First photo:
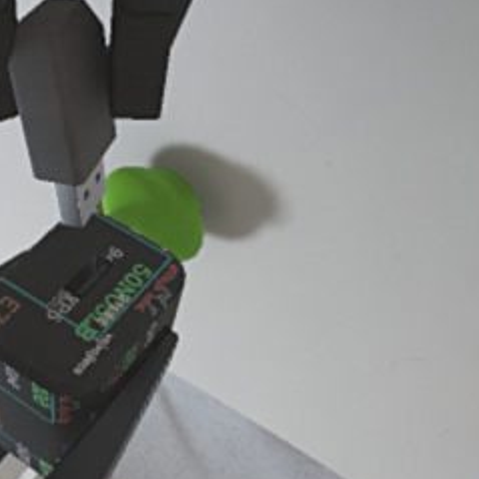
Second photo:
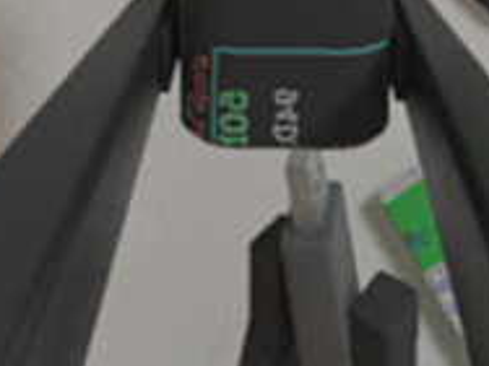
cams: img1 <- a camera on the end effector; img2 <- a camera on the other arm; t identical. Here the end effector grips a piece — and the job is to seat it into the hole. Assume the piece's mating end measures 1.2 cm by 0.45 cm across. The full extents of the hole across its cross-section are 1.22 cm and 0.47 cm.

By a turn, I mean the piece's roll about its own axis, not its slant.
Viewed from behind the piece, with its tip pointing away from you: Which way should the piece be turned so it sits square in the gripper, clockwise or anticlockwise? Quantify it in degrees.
anticlockwise, 25 degrees
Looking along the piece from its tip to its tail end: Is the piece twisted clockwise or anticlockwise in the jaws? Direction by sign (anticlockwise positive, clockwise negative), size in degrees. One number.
25
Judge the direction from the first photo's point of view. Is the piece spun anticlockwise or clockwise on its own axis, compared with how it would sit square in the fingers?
clockwise
